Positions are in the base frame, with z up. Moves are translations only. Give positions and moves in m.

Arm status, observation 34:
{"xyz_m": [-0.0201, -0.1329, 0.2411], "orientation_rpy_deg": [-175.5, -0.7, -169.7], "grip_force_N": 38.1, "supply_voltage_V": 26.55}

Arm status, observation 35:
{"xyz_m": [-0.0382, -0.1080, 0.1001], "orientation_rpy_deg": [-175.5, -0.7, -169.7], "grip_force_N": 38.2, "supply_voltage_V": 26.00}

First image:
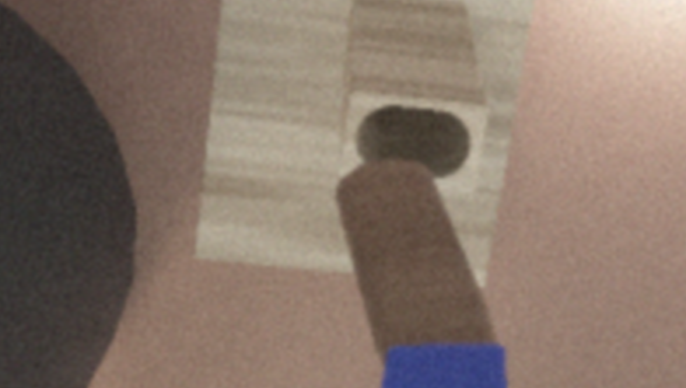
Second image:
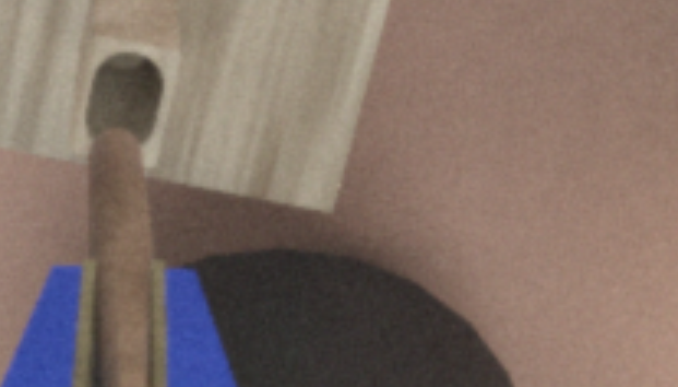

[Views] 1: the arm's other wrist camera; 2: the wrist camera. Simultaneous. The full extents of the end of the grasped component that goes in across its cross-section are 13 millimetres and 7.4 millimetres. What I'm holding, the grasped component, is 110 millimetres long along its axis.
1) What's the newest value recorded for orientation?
[-175.5, -0.7, -169.7]
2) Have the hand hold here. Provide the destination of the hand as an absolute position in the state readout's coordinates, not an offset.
[-0.0382, -0.1080, 0.1001]
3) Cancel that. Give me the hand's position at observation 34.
[-0.0201, -0.1329, 0.2411]
